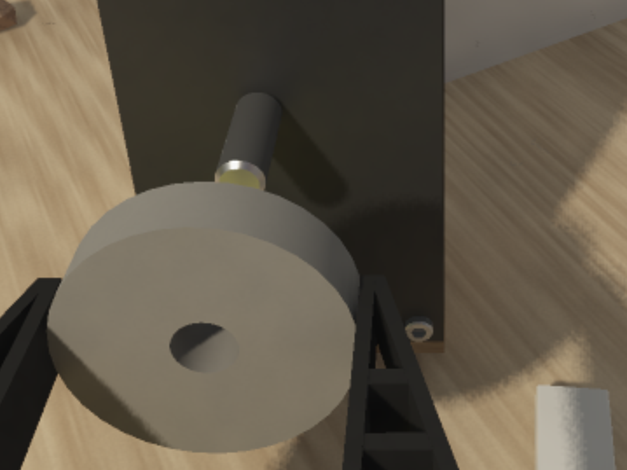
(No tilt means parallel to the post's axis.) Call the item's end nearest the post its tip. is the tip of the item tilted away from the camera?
yes

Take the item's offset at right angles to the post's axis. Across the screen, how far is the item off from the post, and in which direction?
1 mm to the right
